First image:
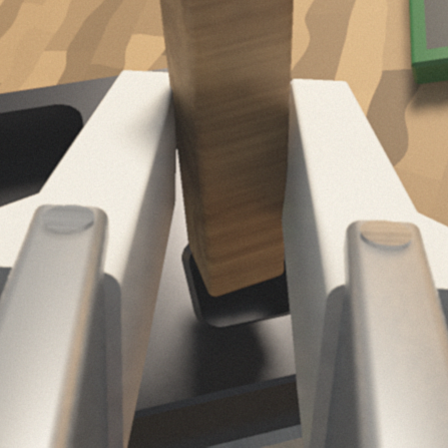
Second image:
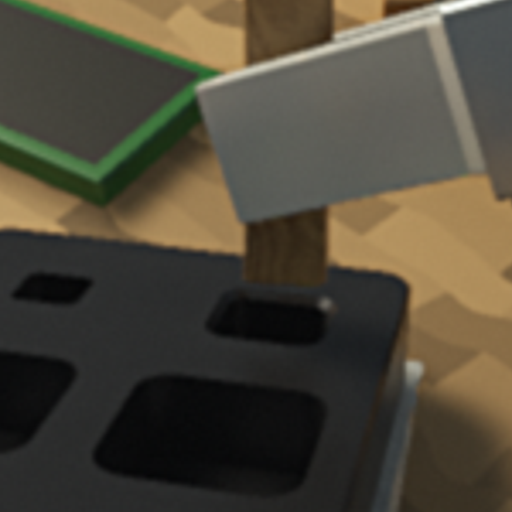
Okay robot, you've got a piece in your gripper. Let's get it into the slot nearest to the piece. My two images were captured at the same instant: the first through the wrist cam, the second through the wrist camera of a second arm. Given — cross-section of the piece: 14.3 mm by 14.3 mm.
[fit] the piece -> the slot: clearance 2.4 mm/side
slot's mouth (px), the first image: (241, 274)
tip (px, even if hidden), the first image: (234, 257)
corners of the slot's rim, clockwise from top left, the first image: (185, 245), (274, 228), (302, 305), (205, 326)
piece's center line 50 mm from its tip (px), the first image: (225, 38)
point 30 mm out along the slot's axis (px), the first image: (244, 173)
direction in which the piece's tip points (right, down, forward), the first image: [0.03, 0.70, 0.71]
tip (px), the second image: (286, 269)
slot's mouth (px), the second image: (271, 316)
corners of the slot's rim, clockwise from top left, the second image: (232, 288), (331, 300), (313, 345), (207, 331)
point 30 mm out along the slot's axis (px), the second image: (277, 161)
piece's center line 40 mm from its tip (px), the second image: (289, 53)
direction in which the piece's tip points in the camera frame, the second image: [0.00, 0.93, 0.36]
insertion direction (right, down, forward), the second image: [-0.03, 0.94, 0.34]
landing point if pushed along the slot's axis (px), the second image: (284, 323)
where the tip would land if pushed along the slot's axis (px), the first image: (234, 289)
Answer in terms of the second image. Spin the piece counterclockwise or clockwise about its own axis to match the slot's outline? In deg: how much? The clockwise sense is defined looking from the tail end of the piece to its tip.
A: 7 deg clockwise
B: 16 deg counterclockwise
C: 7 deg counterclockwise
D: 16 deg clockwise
A
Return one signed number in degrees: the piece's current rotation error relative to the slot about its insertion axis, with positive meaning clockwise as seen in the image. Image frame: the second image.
-7
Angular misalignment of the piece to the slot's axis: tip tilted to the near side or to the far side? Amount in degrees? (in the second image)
far side, 1 deg
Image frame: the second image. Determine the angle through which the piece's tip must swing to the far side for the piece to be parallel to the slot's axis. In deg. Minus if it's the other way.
-1
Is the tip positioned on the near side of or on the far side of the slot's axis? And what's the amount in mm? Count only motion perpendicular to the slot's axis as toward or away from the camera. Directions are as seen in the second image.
near side, 3 mm
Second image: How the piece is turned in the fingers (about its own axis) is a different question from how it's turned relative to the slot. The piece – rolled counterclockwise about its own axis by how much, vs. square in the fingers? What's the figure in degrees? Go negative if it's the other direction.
23
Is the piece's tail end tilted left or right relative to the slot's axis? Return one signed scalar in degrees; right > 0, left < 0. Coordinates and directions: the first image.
-2
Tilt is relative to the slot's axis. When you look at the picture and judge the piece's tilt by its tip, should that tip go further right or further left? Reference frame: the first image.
The tip should go further left.
